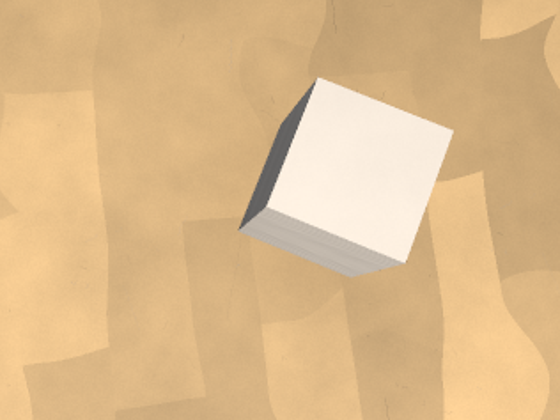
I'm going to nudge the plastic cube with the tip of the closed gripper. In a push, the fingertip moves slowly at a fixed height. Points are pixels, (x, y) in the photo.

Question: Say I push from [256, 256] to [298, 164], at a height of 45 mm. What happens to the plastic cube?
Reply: It slides, and turns clockwise by about 25° (seen from above).
